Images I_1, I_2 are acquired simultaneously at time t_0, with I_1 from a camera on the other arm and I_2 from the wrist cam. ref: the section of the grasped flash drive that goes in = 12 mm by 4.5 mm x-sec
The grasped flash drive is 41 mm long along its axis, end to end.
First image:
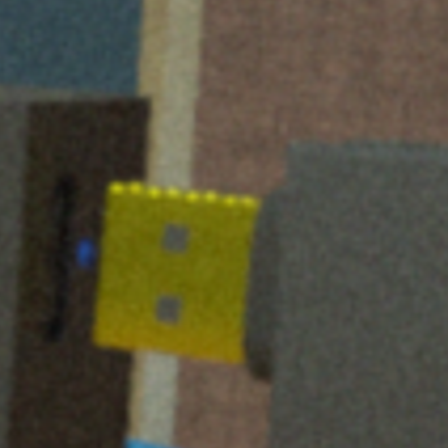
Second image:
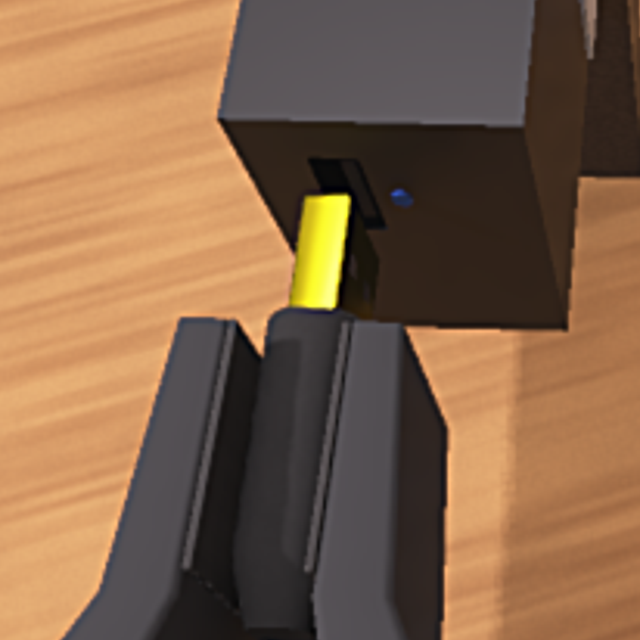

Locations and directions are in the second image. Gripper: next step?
It's lined up and straight, so push it straight in.
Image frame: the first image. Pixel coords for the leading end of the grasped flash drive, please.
(108, 263)
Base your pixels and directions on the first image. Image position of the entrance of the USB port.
(60, 259)
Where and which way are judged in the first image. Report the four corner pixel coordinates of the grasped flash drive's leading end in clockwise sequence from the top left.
(106, 184), (126, 182), (111, 341), (91, 345)
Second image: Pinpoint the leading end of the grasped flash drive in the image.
(344, 228)
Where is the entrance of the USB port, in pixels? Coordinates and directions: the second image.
(349, 195)
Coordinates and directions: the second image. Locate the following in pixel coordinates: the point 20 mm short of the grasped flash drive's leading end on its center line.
(317, 415)
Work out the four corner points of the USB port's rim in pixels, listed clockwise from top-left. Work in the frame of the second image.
(305, 157), (358, 158), (389, 230), (340, 229)
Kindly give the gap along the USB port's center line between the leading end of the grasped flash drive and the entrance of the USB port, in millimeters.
3.8
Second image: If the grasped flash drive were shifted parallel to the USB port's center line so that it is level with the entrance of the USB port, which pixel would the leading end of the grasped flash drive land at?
(349, 195)
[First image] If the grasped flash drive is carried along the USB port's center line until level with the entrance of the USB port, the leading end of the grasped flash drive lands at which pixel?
(60, 258)
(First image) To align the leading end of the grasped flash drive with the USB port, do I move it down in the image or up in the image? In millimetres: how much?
0.0 mm
